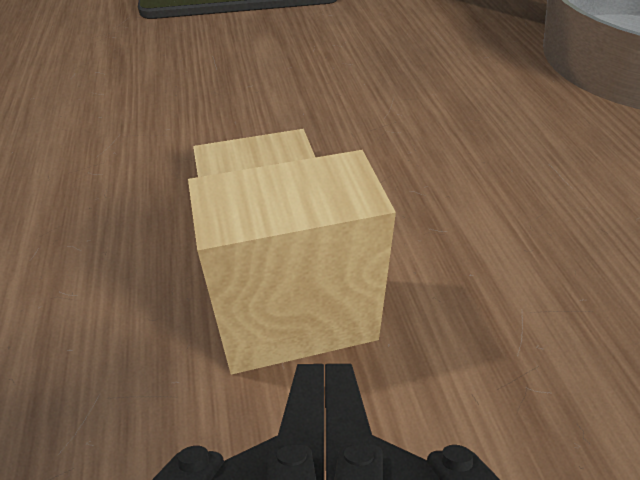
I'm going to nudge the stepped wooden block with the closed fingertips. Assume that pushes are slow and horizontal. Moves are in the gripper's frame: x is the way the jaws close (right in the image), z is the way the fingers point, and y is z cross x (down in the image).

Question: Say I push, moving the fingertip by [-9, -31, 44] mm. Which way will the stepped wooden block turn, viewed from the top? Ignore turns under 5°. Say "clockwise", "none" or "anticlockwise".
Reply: none
